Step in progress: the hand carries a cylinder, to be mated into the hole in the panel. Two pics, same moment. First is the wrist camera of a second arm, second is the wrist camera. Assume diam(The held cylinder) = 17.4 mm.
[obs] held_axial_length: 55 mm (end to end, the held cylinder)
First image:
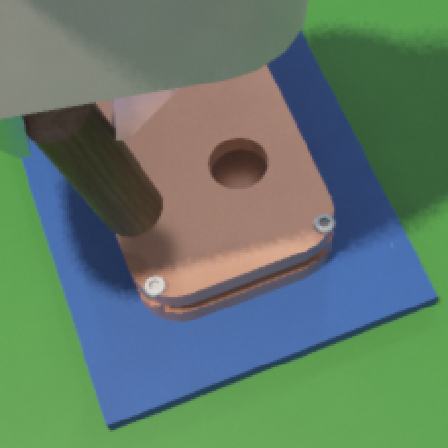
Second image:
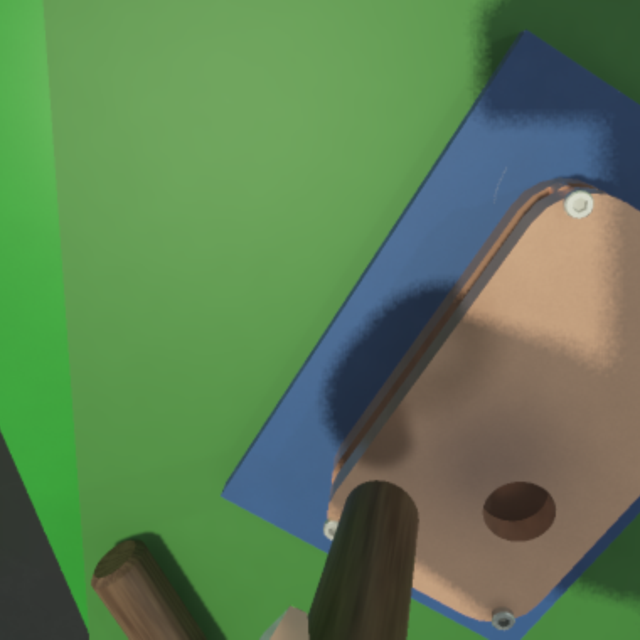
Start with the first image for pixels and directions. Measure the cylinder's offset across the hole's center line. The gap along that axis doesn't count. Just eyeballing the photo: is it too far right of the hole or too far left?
It's too far left.
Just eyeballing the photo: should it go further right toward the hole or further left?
It should go further right.
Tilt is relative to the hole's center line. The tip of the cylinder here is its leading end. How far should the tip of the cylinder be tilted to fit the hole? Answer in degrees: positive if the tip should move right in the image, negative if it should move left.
-11°
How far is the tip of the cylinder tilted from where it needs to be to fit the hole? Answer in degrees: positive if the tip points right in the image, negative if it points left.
+11°
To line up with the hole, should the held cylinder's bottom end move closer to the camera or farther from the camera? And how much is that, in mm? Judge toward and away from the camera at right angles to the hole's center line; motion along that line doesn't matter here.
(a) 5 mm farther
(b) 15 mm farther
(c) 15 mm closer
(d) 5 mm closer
b
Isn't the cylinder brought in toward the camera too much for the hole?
Yes
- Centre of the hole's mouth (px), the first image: (238, 162)
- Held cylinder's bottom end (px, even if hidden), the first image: (136, 212)
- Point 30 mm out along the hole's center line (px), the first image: (230, 106)
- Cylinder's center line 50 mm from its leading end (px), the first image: (61, 117)
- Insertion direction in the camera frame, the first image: [0.01, 0.46, 0.89]
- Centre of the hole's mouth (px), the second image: (519, 512)
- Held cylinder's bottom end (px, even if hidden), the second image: (382, 510)
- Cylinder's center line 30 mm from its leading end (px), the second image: (360, 611)
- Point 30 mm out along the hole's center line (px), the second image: (554, 623)
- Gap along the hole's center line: 11 mm
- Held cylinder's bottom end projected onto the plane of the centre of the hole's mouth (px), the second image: (382, 478)
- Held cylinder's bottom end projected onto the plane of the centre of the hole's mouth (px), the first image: (142, 229)
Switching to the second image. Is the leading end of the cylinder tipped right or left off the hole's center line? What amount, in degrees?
Right, 6°
